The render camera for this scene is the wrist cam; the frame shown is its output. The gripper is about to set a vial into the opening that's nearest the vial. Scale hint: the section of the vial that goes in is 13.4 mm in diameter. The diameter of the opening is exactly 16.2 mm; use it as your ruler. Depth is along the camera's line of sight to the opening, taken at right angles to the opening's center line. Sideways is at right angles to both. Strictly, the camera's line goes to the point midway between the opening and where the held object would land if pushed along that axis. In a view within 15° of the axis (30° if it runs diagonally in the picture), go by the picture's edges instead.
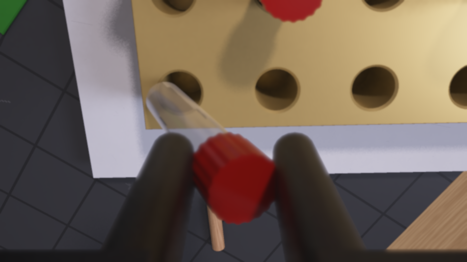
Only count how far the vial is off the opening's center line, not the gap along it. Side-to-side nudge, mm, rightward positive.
3.8 mm
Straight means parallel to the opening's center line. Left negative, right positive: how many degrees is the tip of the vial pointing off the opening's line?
-20.4°
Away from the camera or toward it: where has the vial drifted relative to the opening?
Away from it
